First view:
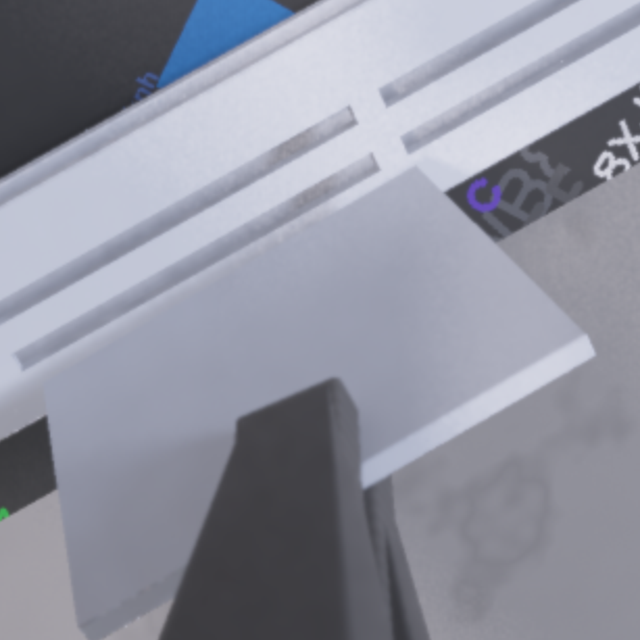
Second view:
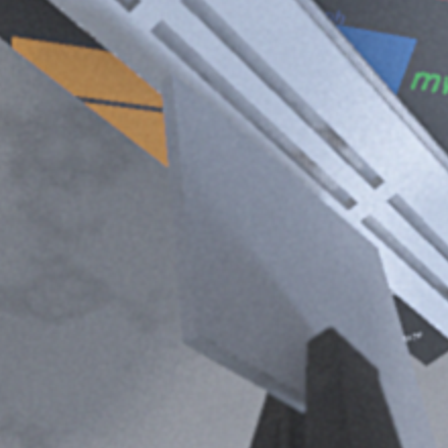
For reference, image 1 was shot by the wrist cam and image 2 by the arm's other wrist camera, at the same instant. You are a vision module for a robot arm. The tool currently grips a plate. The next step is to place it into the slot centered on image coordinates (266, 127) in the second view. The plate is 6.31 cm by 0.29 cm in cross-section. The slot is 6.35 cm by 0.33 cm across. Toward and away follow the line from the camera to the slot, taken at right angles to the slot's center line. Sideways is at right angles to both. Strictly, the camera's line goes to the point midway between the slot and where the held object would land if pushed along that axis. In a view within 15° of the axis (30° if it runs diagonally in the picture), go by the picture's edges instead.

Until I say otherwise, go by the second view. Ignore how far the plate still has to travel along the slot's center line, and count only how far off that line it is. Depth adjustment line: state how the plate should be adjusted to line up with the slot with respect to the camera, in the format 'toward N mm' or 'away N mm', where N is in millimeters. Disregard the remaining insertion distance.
toward 4 mm
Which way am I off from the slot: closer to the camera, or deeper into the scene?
Deeper into the scene.
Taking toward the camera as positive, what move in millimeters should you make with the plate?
4 mm
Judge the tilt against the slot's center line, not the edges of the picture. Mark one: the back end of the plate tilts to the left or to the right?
left
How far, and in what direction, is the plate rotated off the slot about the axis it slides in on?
2 degrees counterclockwise
